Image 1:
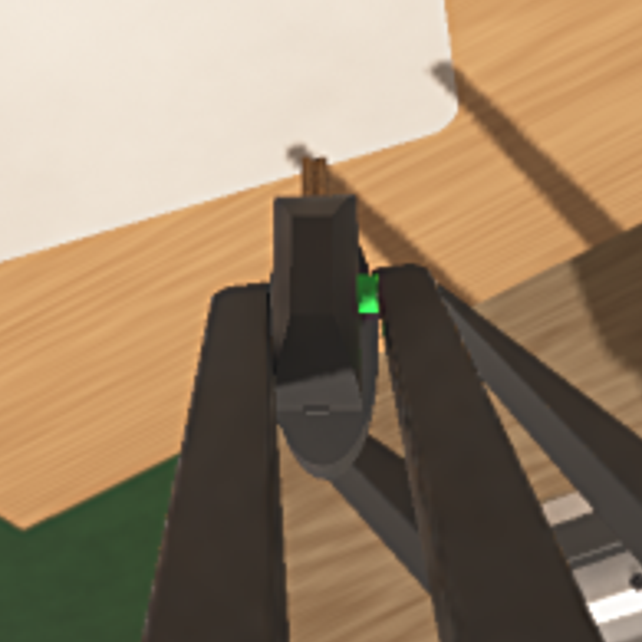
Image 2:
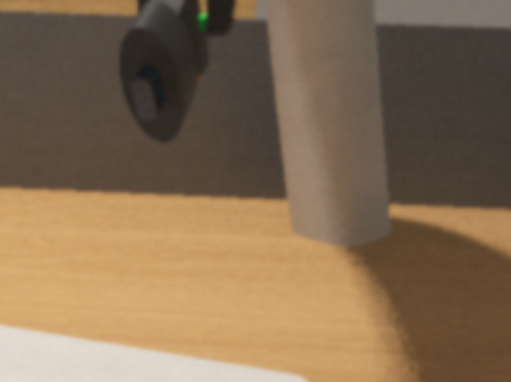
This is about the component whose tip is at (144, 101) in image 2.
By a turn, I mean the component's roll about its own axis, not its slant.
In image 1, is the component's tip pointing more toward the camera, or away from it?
away
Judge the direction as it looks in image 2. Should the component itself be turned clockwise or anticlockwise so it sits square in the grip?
clockwise
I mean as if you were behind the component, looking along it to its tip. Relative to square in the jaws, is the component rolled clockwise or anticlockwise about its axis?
clockwise
